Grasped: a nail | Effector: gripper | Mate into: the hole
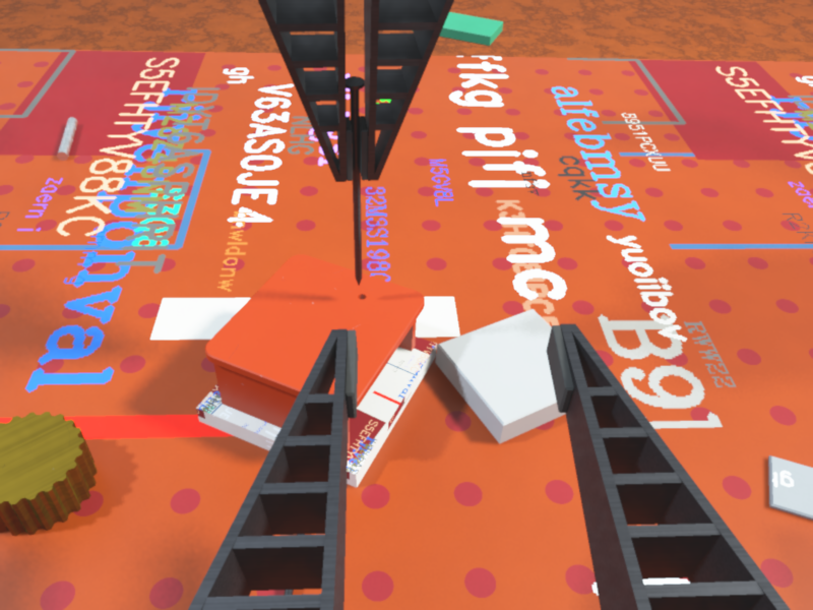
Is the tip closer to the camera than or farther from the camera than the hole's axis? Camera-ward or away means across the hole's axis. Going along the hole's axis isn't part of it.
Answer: Closer
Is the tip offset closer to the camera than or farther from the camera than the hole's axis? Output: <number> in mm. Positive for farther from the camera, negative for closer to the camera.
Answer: -2.4
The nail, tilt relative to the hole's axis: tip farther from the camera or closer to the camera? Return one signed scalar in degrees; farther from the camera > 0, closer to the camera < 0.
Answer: 4
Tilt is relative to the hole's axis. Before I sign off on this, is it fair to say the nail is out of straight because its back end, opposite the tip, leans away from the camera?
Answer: No
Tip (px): (358, 285)
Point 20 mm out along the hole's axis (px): (361, 250)
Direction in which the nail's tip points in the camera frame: [-0.03, 0.70, 0.71]
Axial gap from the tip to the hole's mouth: 7.2 mm
